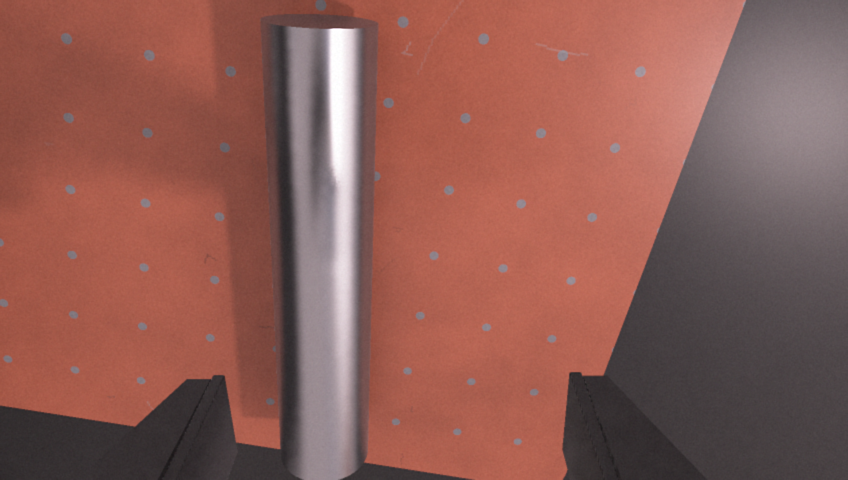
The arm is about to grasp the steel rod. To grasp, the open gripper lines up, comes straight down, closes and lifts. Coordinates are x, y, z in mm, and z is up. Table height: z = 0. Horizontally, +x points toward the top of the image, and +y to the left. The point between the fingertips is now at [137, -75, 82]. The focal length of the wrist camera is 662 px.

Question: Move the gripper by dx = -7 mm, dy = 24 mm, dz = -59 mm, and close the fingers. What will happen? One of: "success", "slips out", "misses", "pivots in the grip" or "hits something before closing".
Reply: slips out

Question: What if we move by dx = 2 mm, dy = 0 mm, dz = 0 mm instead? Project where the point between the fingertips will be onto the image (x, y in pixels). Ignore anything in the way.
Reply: [397, 401]

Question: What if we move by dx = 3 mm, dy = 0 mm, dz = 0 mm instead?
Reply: [397, 398]

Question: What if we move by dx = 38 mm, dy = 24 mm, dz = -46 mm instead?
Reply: [293, 134]

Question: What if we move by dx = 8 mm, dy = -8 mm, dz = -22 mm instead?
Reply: [441, 309]
